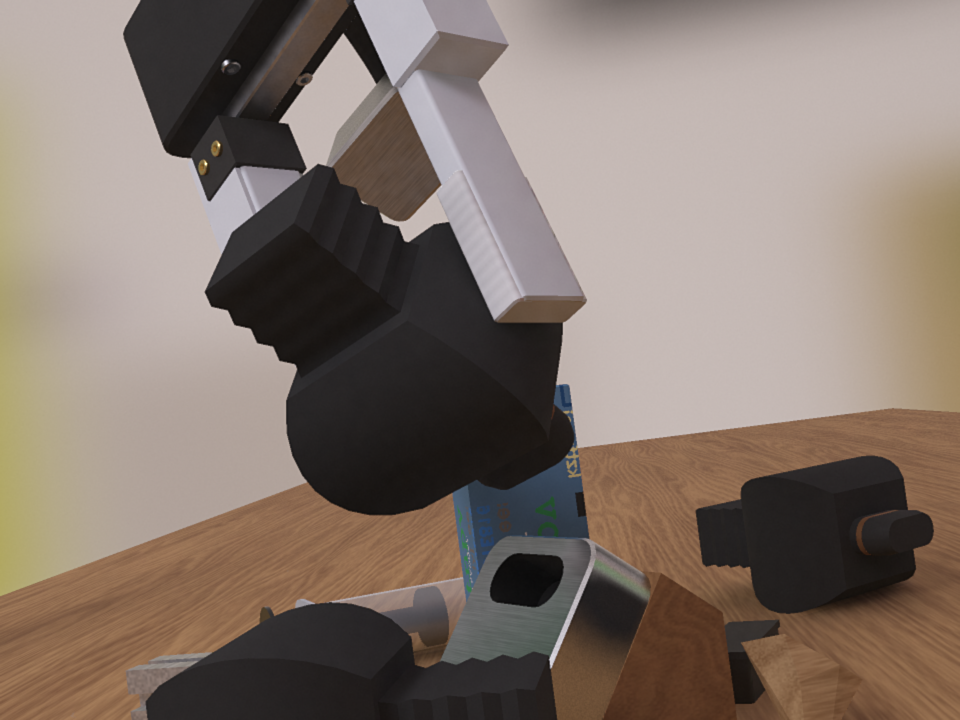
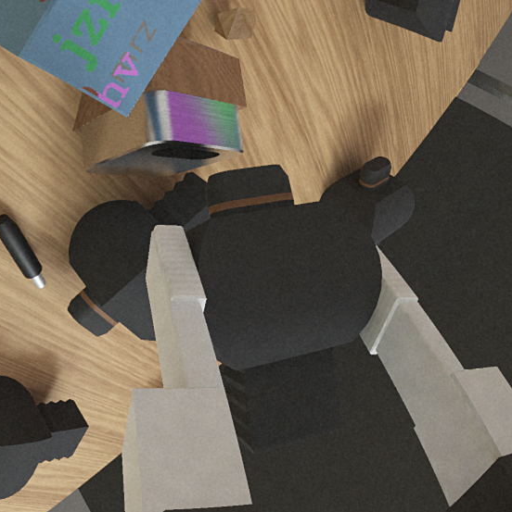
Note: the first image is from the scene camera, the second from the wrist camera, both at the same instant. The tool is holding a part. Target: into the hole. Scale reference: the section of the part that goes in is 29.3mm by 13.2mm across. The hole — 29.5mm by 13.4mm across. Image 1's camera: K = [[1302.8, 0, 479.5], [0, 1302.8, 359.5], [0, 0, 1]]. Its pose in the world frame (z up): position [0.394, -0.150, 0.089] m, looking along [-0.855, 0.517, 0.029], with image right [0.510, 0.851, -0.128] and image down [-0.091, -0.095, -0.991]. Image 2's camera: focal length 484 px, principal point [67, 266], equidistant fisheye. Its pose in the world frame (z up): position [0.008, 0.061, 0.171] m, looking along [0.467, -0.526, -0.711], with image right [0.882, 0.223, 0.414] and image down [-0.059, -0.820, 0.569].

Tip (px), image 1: [535, 459]
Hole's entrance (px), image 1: [525, 579]
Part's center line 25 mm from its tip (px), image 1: [463, 399]
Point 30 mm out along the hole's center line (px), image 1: [428, 520]
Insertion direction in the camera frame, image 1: [0.76, 0.52, 0.40]
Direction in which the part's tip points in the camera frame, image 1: [0.68, 0.59, 0.42]
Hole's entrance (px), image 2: [186, 154]
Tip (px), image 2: [244, 171]
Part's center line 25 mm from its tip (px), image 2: [260, 247]
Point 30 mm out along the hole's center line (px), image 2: [193, 235]
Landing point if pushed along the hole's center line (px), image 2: [240, 137]
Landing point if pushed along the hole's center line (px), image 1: [569, 482]

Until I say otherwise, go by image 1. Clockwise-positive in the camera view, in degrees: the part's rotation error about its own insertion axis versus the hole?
-29°

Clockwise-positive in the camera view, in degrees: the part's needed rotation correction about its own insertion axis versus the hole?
29°

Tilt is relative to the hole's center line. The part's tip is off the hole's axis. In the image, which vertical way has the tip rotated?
Down

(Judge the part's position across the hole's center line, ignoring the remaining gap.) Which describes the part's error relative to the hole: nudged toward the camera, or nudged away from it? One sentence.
It's nudged away from the camera.

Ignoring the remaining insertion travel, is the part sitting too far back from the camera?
Yes.

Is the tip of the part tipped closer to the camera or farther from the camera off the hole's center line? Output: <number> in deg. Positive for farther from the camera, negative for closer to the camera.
+2

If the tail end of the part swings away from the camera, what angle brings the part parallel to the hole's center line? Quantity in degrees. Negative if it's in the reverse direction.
+2

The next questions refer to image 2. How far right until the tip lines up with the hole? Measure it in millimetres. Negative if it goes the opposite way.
-20
